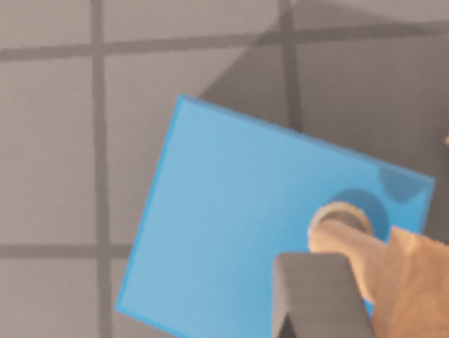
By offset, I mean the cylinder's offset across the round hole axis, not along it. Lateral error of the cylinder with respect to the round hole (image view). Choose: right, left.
Left
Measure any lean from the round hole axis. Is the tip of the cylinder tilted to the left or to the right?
The tip is tilted to the left.
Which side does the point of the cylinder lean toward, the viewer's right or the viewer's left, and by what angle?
The viewer's left, 11°
